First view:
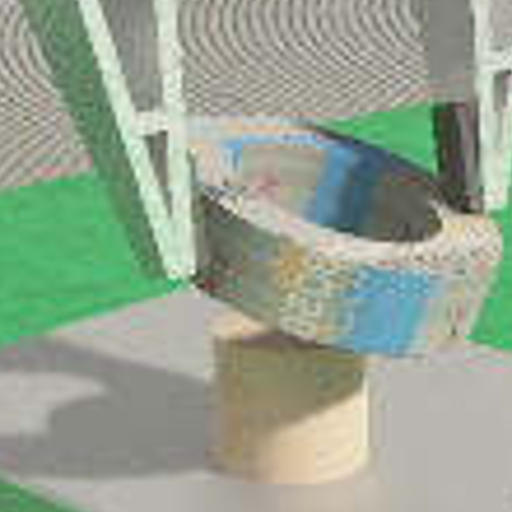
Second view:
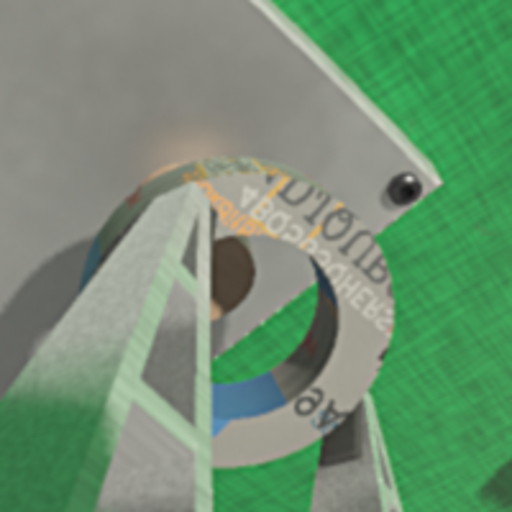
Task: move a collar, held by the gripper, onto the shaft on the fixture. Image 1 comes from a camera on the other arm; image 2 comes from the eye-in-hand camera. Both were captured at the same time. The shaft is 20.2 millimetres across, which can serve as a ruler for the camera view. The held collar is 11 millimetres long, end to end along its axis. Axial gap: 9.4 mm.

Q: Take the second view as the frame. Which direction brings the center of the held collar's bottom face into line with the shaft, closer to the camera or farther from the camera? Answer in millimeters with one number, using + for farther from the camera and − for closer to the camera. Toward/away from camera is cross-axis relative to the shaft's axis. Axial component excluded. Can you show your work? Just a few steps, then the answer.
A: The second view: leading end at x=227, y=301, shaft at x=192, y=276
The first view: leading end at x=309, y=268, shaft at x=289, y=325
Let g be the gap along the axis, d the offset away from the second view's camera, and s the offset to the right in the second view
s ≈ 4.9 mm
In the second view it looks 4.1 mm out along the axis: 0.64 g + 0.77 d - 0.02 s = 4.1
In the first view it looks 7.3 mm out along the axis: 0.94 g - 0.03 d - 0.33 s = 7.3
Solving: g = 9.4 mm, d = -2.4 mm
=> 2.4
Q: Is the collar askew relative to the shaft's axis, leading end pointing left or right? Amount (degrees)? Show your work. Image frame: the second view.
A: Leading end at x=227, y=301
10 mm back along its center line: x=240, y=327
If it were straight, that would be at x=233, y=347
The difference has a component of 8.9 px right
At about 7.17 px/mm, that's 8.9 / 7.17 = 1.2 mm
Its tail end leans asin(1.2 / 10) = 7° that way, so its leading end points left
=> 7 degrees left
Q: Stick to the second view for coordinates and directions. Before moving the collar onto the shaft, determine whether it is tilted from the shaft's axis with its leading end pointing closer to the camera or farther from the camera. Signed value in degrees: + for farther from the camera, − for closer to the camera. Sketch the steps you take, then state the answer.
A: Leading end at x=227, y=301
10 mm back along its center line: x=240, y=327
If it were straight, that would be at x=233, y=347
The difference has a component of 16.1 px closer to the camera
At about 5.14 px/mm, that's 16.1 / 5.14 = 3.1 mm
Its tail end leans asin(3.1 / 10) = 18° that way, so its leading end points farther from the camera
=> 18
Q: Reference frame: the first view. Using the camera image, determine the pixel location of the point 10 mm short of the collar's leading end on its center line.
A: x=334, y=198
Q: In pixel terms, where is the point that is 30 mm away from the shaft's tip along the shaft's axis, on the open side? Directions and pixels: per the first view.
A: x=285, y=102
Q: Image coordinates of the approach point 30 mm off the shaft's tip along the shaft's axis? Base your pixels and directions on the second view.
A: x=206, y=419
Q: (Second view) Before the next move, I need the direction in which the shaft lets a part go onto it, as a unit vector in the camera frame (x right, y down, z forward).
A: [-0.12, -0.59, 0.80]
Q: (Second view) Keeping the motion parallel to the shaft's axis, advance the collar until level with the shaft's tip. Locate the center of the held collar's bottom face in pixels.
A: x=221, y=262
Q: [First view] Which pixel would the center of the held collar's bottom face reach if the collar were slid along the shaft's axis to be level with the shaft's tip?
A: x=310, y=337
